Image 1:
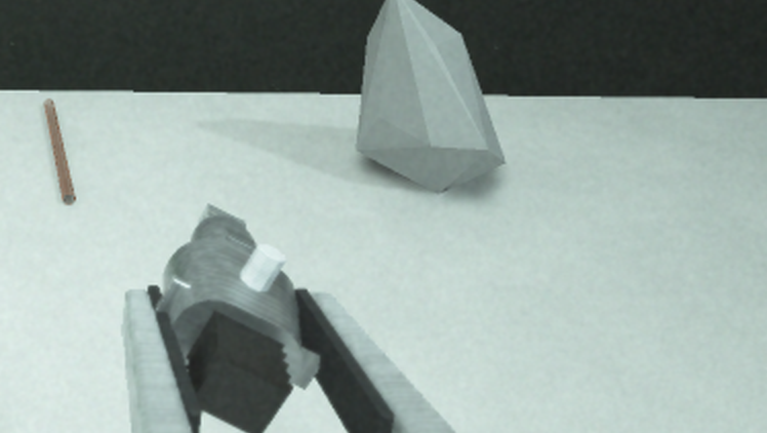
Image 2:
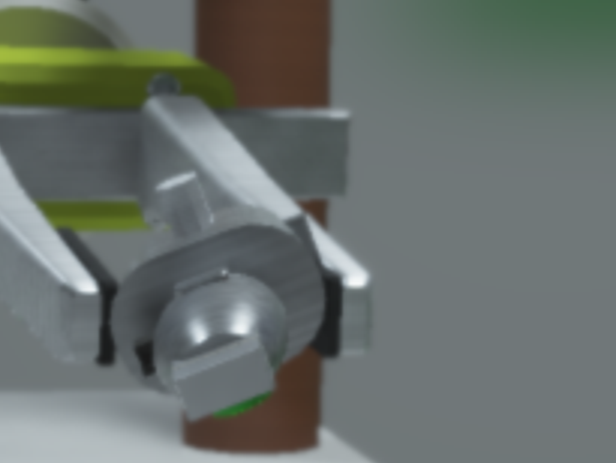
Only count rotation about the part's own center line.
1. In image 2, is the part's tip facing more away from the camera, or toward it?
Toward

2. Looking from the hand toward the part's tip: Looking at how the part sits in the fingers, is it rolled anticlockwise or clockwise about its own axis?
Clockwise

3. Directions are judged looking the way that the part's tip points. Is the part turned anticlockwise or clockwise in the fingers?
Clockwise
